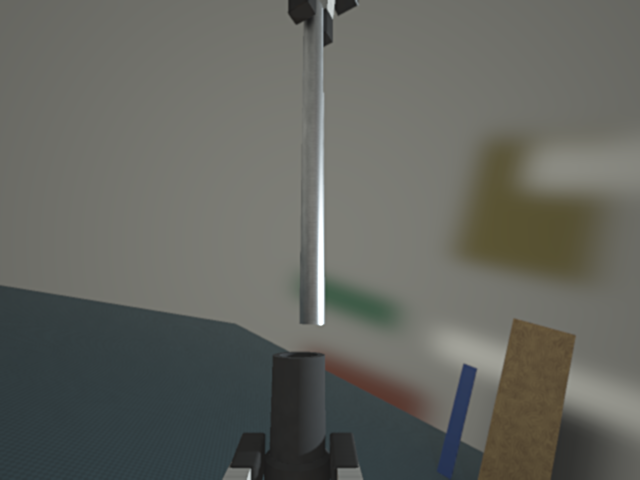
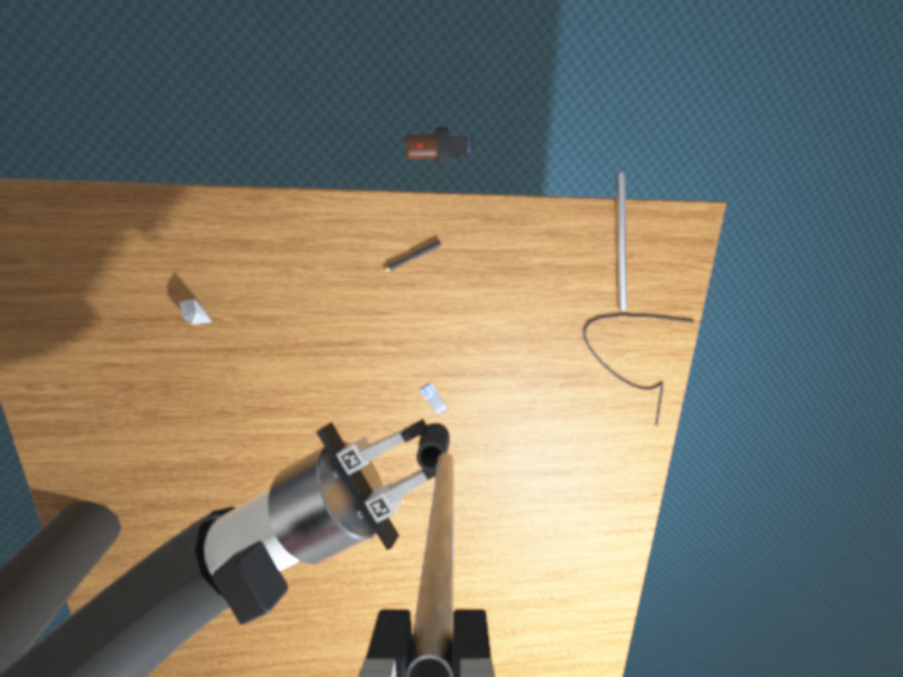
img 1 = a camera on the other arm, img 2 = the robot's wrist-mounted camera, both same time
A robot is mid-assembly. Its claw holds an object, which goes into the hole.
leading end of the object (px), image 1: [311, 323]
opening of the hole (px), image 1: [298, 354]
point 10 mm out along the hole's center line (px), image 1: [299, 326]
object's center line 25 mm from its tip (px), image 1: [312, 262]
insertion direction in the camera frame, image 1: [0.00, 0.97, -0.24]
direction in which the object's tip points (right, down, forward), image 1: [0.00, 0.97, -0.24]
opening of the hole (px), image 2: [431, 456]
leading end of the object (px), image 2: [446, 461]
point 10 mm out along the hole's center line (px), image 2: [430, 461]
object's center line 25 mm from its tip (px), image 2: [445, 474]
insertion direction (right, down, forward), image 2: [0.02, 0.00, 1.00]
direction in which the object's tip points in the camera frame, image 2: [0.02, 0.00, 1.00]
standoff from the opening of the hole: 10.6 mm
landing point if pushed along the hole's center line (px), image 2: [446, 456]
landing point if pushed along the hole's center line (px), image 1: [311, 351]

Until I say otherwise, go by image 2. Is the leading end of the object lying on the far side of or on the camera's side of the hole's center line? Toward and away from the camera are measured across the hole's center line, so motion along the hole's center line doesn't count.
camera's side

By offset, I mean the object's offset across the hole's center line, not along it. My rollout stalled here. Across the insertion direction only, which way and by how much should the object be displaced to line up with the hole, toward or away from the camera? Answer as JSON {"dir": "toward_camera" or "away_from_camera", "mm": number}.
{"dir": "away_from_camera", "mm": 1.7}

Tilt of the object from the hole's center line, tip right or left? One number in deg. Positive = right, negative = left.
0.0
